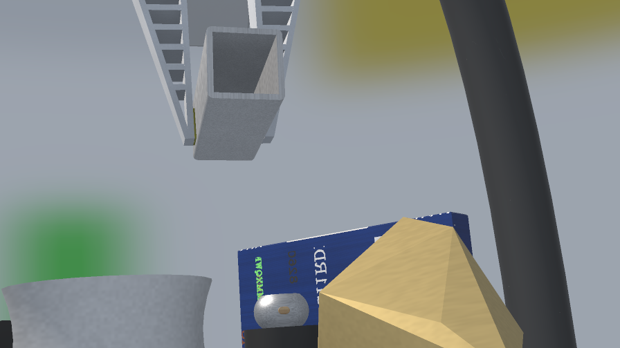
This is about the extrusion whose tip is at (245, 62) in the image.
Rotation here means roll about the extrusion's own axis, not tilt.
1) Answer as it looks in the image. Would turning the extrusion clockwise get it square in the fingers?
No
